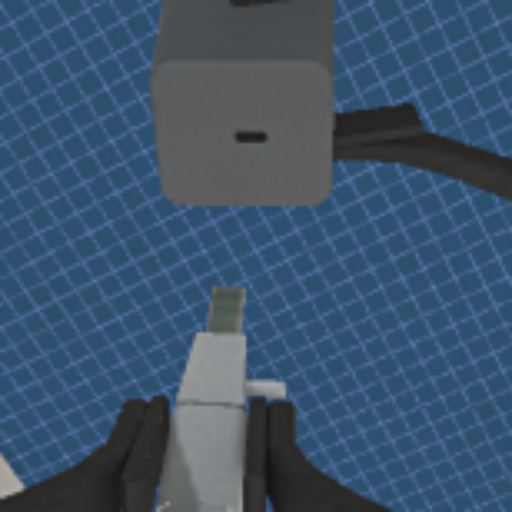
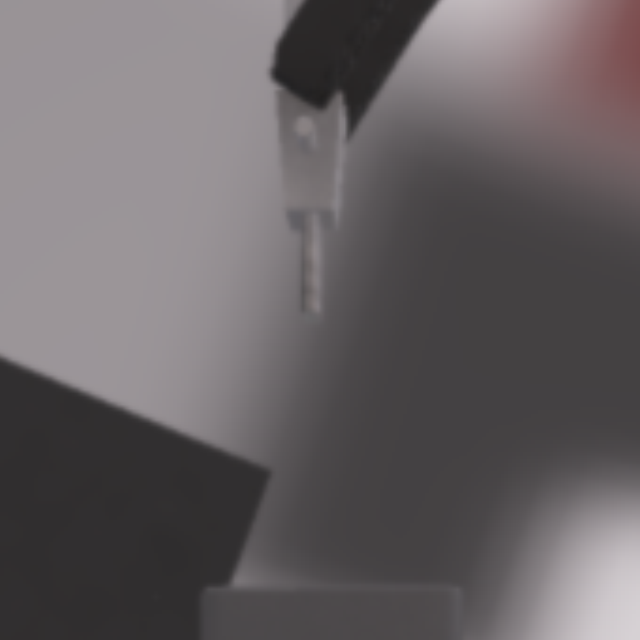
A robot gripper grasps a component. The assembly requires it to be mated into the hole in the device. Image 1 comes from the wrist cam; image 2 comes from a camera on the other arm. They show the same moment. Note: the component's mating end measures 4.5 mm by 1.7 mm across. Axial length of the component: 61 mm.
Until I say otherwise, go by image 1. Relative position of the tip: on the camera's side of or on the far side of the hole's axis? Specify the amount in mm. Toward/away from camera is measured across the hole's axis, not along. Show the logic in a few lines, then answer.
Image 1: tip at [229, 291], hole at [250, 137]
Image 2: tip at [311, 317], hole at [340, 594]
Let g be the gap along the axis, d the offset away from image 1's camera, and s the offset to the right in image 1
s ≈ -1.3 mm
In image 1 it looks 19.9 mm out along the axis: 0.6 g + 0.8 d = 19.9
In image 2 it looks 29.0 mm out along the axis: 1.0 g - 0.01 d + 0.07 s = 29.0
Solving: g = 29.1 mm, d = 3.0 mm
=> 3.0 mm to the far side
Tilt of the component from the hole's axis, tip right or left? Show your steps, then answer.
Tip at [229, 291]
30 mm back along its center line: [204, 469]
If it were straight, that would be at [214, 470]
The difference has a component of 9.8 px left
At about 8.73 px/mm, that's 9.8 / 8.73 = 1.1 mm
Its back end leans asin(1.1 / 30) = 2° that way, so its tip points right
=> right
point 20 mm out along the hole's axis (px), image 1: [244, 227]
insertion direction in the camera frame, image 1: [0.03, -0.73, 0.68]
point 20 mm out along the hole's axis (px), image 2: [339, 401]
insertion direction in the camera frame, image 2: [0.00, 1.00, -0.02]
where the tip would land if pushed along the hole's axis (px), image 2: [312, 595]
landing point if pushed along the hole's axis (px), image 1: [240, 153]
